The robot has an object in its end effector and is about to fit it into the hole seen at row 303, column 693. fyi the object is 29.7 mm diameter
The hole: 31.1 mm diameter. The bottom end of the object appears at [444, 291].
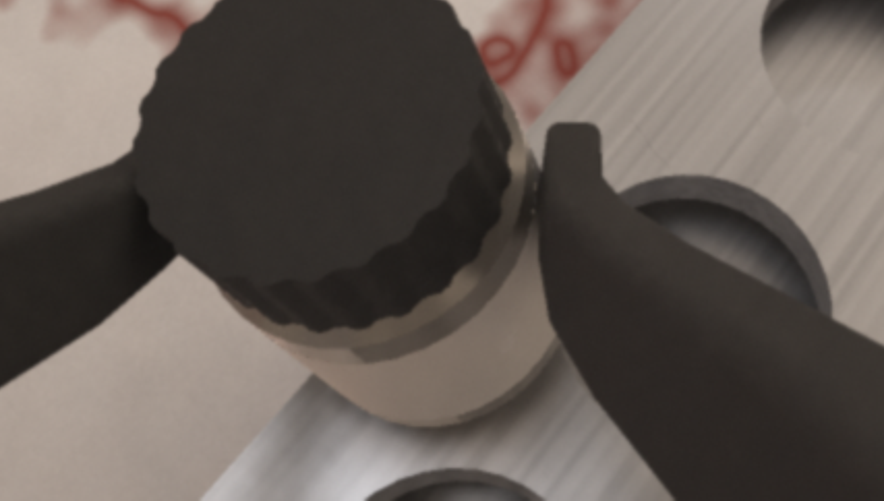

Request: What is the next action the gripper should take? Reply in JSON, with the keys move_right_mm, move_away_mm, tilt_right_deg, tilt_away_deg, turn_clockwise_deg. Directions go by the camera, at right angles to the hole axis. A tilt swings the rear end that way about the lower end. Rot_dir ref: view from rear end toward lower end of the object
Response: {"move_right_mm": 27.6, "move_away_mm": -1.1, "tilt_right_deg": 9, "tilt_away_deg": 0, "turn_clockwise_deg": 0}
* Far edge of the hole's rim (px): [685, 174]
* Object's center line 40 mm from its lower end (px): [327, 137]
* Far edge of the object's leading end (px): [449, 183]
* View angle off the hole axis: 18.3 deg
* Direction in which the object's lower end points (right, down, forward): [0.13, 0.51, 0.85]
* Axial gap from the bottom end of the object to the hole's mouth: 2 mm
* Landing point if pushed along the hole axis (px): [446, 297]
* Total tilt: 8.5 deg
